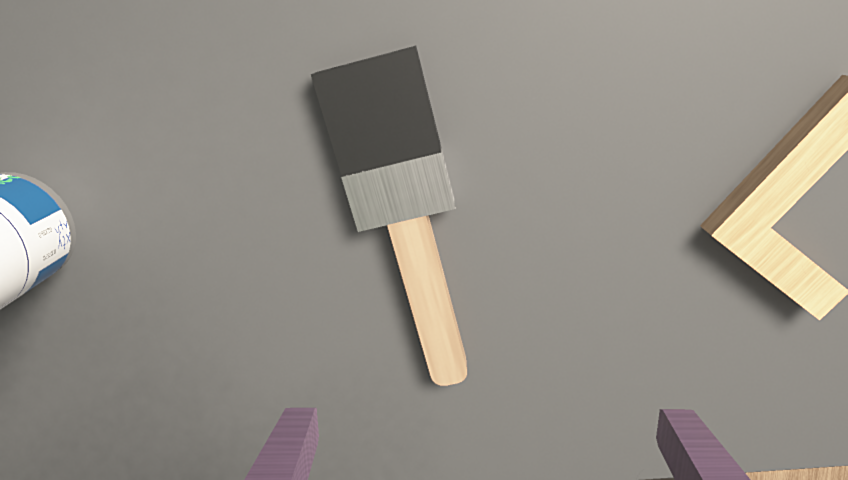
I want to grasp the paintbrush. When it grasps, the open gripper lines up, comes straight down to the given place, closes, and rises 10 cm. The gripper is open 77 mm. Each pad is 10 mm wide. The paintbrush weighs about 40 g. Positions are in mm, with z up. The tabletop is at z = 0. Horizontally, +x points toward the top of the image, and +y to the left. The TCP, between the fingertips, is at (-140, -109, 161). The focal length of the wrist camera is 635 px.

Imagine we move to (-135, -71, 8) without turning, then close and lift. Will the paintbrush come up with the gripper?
Yes.

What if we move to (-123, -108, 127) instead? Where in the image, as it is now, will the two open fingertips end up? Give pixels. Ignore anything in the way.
(335, 293) and (622, 292)

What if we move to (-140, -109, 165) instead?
(314, 433) and (664, 435)

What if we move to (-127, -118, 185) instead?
(343, 443) and (763, 446)

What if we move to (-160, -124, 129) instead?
(396, 413) and (669, 414)

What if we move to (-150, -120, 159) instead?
(371, 454) and (701, 456)
